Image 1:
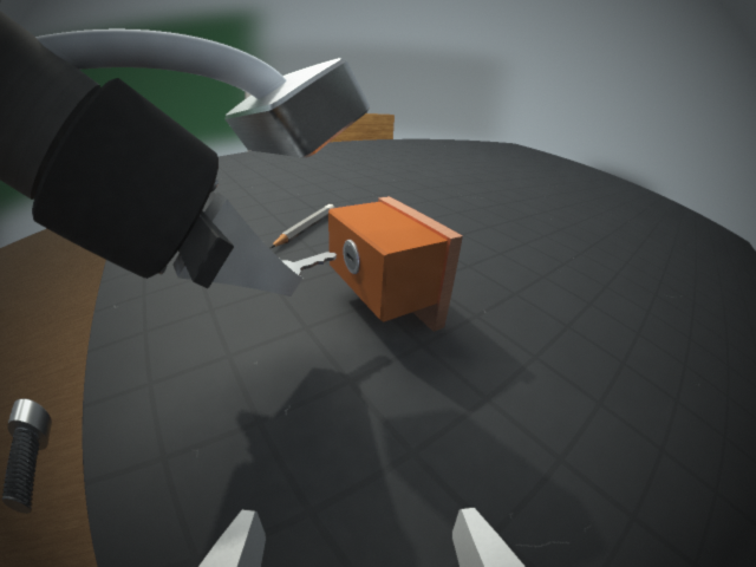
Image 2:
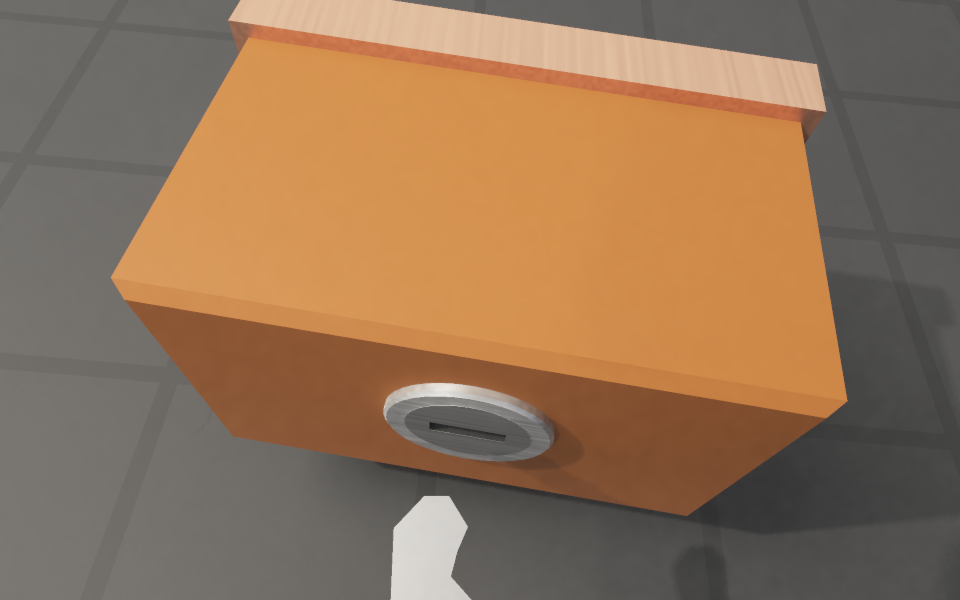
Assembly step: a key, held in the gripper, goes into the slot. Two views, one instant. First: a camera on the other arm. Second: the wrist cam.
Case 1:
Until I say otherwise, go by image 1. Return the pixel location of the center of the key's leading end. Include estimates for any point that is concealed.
(335, 255)
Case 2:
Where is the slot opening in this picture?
(350, 257)
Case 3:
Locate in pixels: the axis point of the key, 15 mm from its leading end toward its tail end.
(311, 262)
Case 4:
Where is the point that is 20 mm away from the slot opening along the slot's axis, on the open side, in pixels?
(316, 265)
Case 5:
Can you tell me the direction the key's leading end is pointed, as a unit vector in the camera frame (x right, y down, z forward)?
[0.75, -0.30, 0.59]
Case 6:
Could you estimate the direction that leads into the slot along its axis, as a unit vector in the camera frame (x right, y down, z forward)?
[0.86, -0.24, 0.46]
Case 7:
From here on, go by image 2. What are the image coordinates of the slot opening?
(467, 432)
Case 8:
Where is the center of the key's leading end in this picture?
(436, 498)
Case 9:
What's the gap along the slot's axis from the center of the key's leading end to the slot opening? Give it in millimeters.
8 mm
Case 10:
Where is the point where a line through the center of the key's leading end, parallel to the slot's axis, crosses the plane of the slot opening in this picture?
(451, 421)
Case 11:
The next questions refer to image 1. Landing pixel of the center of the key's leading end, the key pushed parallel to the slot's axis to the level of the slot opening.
(348, 252)
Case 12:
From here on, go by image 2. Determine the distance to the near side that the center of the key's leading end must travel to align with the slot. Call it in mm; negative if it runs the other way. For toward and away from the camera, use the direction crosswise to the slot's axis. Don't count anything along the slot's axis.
-2
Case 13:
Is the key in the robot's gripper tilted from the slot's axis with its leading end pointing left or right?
Left
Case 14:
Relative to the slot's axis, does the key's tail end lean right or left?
Right
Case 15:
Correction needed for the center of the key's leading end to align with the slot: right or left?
Right
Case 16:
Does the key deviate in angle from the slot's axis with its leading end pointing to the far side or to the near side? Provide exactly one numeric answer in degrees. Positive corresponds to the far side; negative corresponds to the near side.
1
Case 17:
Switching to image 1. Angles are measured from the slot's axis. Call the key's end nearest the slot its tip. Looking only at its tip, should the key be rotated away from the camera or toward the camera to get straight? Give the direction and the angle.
Toward the camera, 10°
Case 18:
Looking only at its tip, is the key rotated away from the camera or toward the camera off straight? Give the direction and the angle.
Away from the camera, 10°
